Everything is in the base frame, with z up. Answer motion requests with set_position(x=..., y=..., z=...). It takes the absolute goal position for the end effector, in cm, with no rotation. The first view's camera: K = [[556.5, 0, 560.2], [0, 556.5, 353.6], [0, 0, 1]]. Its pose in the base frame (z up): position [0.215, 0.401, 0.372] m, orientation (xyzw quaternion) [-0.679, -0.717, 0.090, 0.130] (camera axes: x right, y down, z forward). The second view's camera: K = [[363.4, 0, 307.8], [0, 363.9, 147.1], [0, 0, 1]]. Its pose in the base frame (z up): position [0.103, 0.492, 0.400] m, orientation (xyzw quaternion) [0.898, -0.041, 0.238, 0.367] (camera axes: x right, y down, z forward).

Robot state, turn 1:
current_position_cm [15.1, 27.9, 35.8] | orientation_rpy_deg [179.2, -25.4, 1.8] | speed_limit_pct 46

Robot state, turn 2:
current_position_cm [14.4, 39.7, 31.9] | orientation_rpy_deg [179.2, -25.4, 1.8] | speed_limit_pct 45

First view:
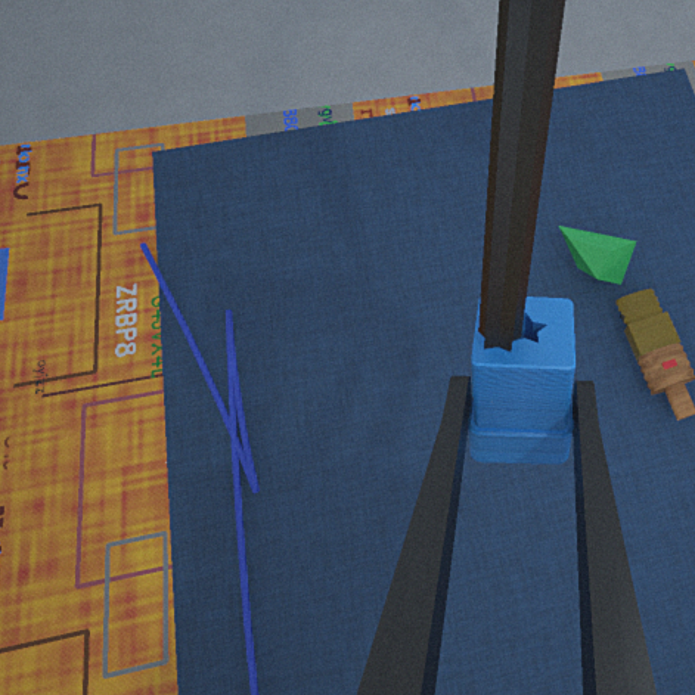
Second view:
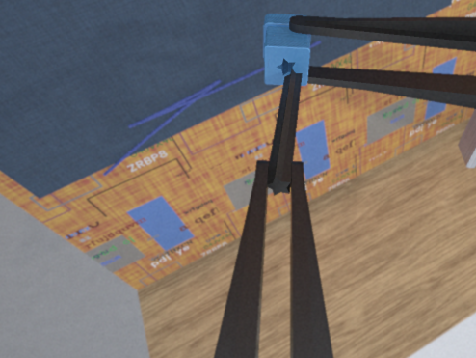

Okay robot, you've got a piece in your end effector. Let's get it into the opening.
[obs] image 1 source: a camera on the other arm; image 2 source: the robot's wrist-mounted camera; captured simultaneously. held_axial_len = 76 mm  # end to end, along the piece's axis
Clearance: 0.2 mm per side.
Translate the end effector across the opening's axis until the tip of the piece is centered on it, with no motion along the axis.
set_position(x=14.0, y=40.2, z=31.7)

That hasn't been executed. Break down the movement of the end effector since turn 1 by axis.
[-0.7, 11.8, -3.9]
